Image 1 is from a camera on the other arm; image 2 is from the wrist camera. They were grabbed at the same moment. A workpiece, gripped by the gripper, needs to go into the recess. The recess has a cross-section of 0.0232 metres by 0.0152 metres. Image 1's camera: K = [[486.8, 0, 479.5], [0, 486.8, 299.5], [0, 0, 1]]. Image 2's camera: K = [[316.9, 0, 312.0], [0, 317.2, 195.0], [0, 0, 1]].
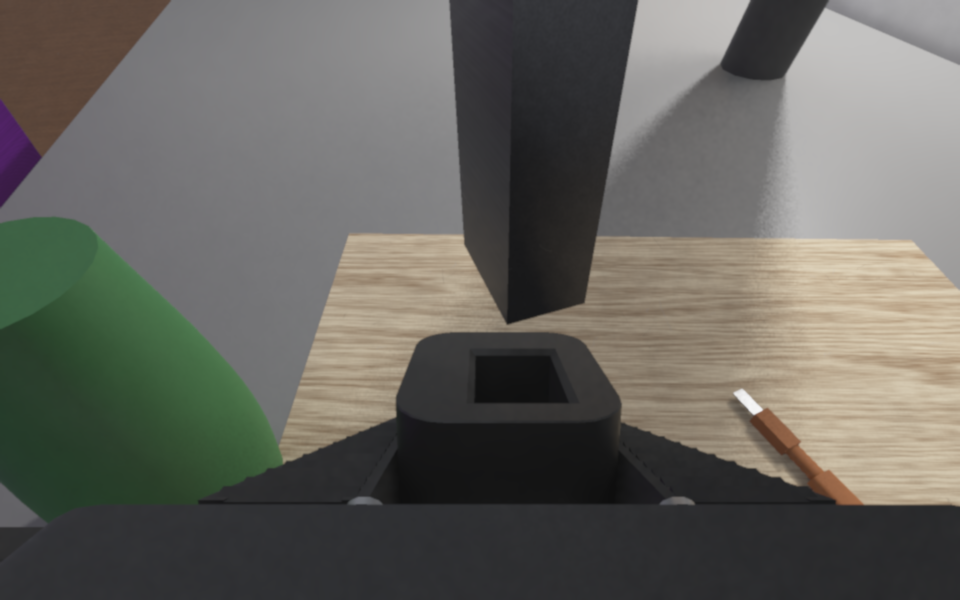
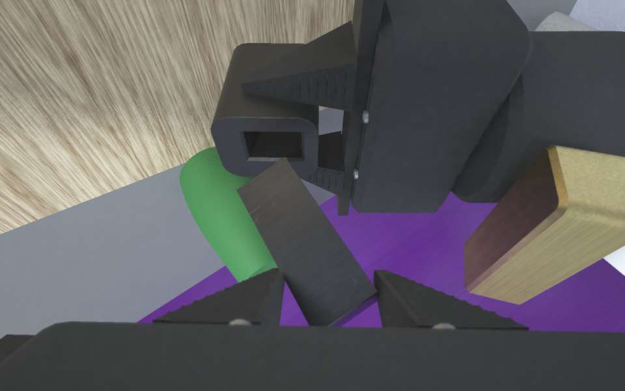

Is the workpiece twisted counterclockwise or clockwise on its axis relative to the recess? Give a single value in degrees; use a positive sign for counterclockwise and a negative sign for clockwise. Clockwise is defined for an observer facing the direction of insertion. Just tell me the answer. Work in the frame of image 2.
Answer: 19

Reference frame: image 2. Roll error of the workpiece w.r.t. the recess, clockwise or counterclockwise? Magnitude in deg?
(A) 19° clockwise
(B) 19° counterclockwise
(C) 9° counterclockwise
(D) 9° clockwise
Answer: B

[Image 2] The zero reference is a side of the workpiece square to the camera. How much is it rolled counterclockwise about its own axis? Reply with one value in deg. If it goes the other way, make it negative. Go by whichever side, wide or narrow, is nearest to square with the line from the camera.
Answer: 7

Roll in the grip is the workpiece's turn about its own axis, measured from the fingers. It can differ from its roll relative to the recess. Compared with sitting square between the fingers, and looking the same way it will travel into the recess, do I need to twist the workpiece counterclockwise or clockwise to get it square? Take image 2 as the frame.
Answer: clockwise

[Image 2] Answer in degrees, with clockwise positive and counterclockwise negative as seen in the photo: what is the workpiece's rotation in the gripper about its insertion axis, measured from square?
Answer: -18°
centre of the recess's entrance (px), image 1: (517, 372)
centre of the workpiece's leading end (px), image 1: (520, 273)
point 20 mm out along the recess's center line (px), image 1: (519, 261)
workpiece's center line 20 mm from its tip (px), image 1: (524, 169)
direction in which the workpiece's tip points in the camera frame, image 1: [0.03, 0.71, 0.70]
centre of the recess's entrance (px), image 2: (273, 147)
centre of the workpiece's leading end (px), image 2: (267, 180)
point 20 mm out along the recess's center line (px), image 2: (269, 185)
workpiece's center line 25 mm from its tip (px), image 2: (298, 231)
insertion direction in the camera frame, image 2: [0.02, -0.82, 0.58]
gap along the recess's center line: 17.8 mm
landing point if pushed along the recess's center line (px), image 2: (271, 146)
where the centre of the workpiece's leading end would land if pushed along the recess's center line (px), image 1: (518, 370)

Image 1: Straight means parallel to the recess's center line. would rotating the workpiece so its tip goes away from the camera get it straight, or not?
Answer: no
